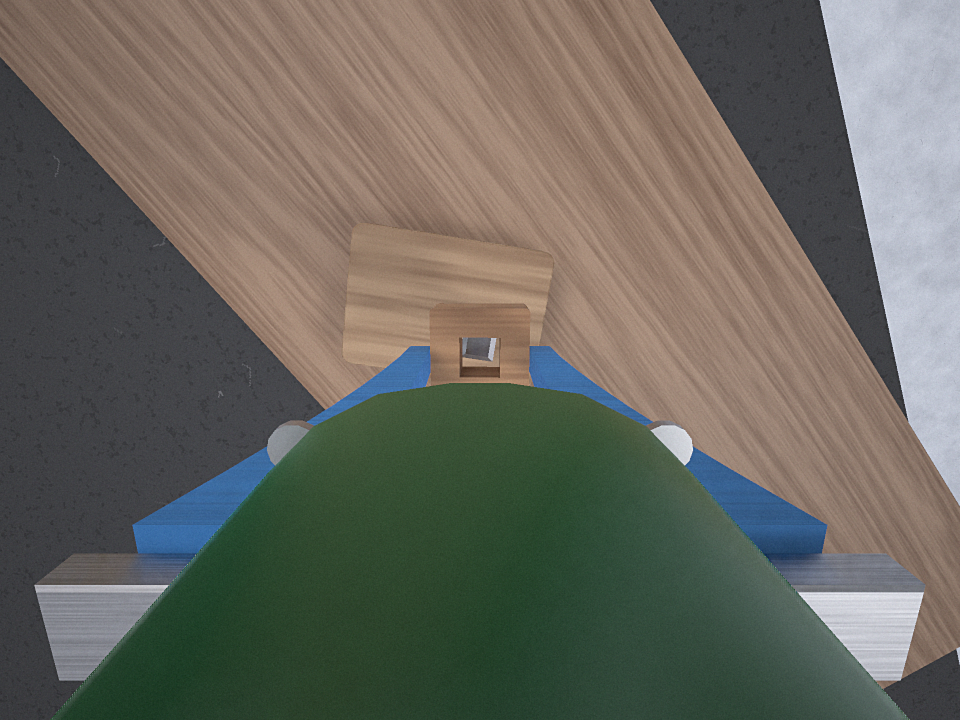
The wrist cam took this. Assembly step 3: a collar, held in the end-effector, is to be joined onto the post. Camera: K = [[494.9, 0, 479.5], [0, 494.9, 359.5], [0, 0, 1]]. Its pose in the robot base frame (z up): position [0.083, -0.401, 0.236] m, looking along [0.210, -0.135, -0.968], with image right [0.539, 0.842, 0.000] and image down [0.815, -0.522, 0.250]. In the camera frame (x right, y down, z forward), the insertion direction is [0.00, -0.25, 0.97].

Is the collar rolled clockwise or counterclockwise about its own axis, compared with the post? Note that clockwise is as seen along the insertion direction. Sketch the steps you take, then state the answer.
Across its leading end, its midline runs from (435, 348) to (526, 348)
Matched to the post, that would run from (436, 341) to (525, 355)
So it's rolled about 9° counterclockwise
So: counterclockwise
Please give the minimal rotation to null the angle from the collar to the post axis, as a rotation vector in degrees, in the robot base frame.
[0, 3, 0]
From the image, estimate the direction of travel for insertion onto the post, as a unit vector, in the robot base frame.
[0.00, 0.00, -1.00]
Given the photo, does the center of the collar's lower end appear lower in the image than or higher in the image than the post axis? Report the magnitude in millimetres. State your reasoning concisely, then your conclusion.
Leading end at (480, 348), post at (478, 344)
Gap along the axis ≈ 7.8 mm
Pushed straight on, it lands at (480, 343)
Its miss has a component of 0.7 px up in the image
Scale that way ≈ 2.65 px/mm
Offset = 0.7 / 2.65 = 0.3 mm
So: higher, 0.3 mm
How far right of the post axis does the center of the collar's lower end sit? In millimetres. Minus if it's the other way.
0.9
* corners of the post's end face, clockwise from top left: (468, 331), (491, 335), (488, 357), (465, 353)
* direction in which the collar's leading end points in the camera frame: [0.03, -0.21, 0.98]
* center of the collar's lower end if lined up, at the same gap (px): (478, 349)
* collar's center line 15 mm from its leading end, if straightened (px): (480, 359)
